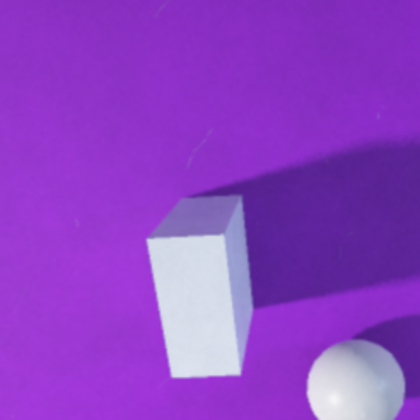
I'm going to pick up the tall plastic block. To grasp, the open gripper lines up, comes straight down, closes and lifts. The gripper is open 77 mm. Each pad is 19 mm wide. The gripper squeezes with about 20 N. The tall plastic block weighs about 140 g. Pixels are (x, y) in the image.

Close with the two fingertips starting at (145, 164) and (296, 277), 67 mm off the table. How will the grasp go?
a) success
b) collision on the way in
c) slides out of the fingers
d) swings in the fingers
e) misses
c
